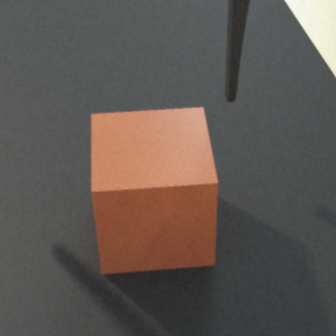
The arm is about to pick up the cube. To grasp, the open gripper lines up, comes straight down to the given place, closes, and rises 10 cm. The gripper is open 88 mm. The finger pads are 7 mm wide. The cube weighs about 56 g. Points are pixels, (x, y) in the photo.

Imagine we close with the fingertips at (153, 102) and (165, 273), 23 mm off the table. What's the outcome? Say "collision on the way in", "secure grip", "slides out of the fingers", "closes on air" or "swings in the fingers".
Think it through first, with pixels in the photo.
Way in: clear.
The fingers overlap it by 17 mm from their tips.
Width at the pads: 39 mm
Once gripped, the pads press on it head-on.
Weight: about 56 g
Center of mass: (153, 189), 2 mm horizontally from the middle of where it's gripped
The pads can hold that.
Answer: secure grip
